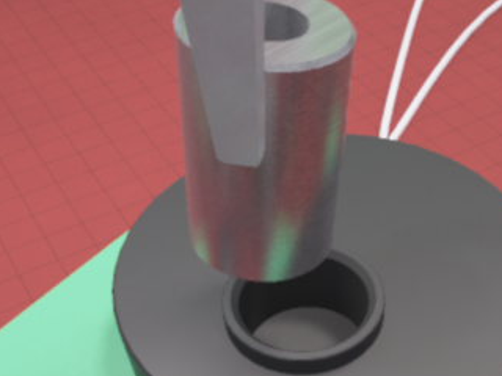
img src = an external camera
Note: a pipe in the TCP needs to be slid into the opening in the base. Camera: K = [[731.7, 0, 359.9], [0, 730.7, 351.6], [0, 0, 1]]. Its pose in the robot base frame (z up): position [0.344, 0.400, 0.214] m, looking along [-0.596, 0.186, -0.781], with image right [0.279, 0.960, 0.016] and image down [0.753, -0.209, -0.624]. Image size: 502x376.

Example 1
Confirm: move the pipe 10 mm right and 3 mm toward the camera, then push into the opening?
Not yet. Tilt the pipe's upper end 6° left, pivoting on its bottom. Then make that move, and guide it straight in.
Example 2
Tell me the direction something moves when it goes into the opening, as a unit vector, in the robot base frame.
[0.00, 0.00, -1.00]
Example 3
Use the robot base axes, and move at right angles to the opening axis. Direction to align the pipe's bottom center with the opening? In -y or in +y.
+y
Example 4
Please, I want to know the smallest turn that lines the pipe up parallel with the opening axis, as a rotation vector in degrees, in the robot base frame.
[6, 1, 0]
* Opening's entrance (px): (303, 295)
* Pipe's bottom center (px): (262, 232)
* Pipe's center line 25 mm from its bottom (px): (263, 152)
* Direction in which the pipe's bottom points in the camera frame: [-0.12, 0.66, 0.75]
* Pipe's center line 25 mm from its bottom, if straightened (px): (253, 154)
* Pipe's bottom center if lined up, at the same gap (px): (299, 237)
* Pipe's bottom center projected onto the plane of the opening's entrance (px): (269, 290)
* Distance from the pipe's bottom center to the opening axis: 10 mm
